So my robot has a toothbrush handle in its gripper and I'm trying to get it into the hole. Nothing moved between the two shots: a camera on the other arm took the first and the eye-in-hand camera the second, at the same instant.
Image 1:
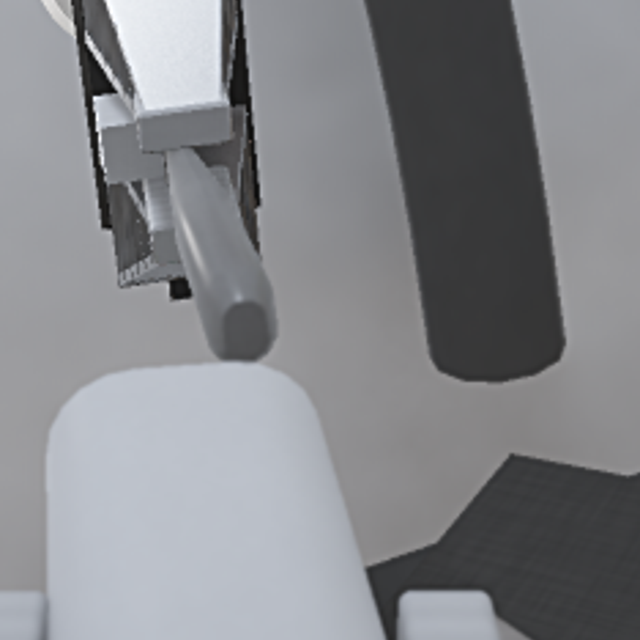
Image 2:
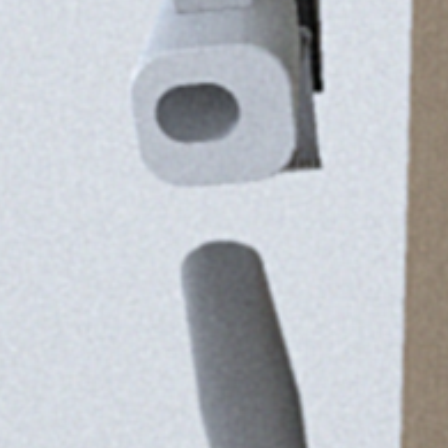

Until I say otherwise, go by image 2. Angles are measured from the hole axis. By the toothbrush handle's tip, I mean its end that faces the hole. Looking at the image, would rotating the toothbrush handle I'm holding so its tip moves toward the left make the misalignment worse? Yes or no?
Yes

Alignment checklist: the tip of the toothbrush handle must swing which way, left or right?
right

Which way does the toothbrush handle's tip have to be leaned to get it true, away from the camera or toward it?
Toward

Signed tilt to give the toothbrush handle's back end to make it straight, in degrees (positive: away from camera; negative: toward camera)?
+3.7°

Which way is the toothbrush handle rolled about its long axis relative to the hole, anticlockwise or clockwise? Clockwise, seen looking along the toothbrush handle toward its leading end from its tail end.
clockwise

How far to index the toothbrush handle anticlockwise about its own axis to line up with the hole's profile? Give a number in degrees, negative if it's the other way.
5.4

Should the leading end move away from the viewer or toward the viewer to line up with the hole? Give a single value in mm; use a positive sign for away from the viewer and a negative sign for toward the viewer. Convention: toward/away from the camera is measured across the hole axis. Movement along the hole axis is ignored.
-8.4

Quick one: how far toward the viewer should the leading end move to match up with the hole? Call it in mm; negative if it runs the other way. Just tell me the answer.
8.4

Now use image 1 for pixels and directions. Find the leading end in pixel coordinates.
(245, 330)

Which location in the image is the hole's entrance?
(172, 469)

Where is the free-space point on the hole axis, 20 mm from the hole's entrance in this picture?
(154, 338)

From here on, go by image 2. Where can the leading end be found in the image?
(219, 255)

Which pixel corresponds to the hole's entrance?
(197, 113)

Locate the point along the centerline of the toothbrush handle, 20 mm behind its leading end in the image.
(235, 334)

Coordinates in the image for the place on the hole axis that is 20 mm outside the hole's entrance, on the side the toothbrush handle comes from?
(184, 170)

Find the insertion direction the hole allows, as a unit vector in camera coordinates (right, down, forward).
[0.02, -0.35, 0.93]

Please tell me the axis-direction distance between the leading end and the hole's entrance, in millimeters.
26.7

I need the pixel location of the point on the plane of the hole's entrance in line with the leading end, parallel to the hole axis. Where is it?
(231, 169)

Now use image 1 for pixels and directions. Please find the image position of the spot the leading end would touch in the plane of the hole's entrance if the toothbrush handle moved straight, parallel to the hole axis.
(287, 500)
